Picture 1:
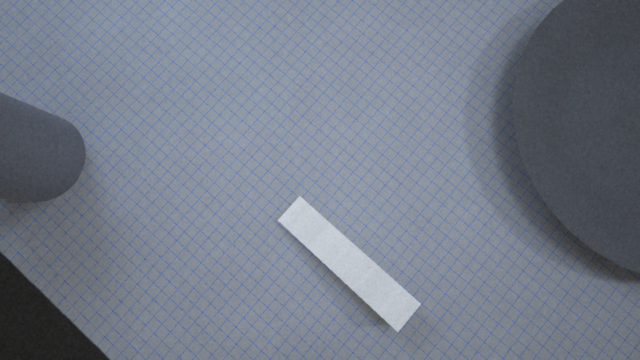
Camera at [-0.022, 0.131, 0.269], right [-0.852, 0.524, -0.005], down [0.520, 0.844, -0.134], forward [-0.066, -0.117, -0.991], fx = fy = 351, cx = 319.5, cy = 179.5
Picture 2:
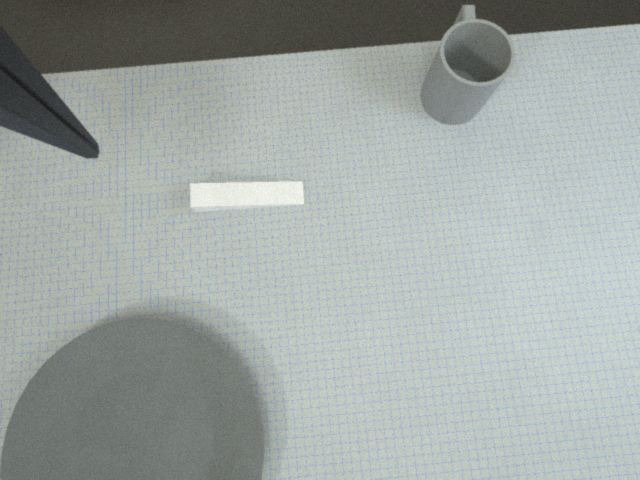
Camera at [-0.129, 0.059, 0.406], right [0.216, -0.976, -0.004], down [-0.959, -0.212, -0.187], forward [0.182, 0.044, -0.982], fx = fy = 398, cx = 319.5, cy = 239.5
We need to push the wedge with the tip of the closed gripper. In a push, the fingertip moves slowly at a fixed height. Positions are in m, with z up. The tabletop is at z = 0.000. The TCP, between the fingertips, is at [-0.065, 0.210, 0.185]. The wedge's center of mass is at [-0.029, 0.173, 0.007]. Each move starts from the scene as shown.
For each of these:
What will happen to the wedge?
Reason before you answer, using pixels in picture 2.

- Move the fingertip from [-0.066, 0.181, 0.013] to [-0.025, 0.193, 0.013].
Center of mass: [235, 196]
Path: [217, 227] to [216, 186]
Looking along the push, its line passes 0.018 m left of the center of mass.
Pushing on the left turns it clockwise.
Answer: It slides, and turns clockwise by about 25° (seen from above).

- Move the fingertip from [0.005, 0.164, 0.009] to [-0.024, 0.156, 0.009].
Center of mass: [235, 196]
Path: [251, 167] to [252, 194]
Looking along the push, its line passes 0.018 m left of the center of mass.
Pushing on the left turns it clockwise.
Answer: It slides, and turns clockwise by about 20° (seen from above).

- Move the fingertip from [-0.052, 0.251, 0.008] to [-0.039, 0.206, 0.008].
Center of mass: [235, 196]
Path: [156, 201] to [201, 198]
The line of the push goes through the center of mass.
That leaves almost no lever to turn it.
Answer: It slides along with almost no turn.

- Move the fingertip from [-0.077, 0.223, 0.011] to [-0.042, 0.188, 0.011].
Center of mass: [235, 196]
Path: [175, 229] to [216, 204]
Looking along the push, its line passes 0.001 m left of the center of mass.
The fingertip meets that side 61° from head-on, so it slides along it, and the force ends up left of the center of mass.
That turns it clockwise.
Answer: It slides, and turns clockwise by about 10° (seen from above).

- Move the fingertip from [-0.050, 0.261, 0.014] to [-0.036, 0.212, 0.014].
Center of mass: [235, 196]
Path: [145, 196] to [195, 192]
Looking along the push, its line passes 0.004 m left of the center of mass.
That leaves almost no lever to turn it.
Answer: It slides along with almost no turn.
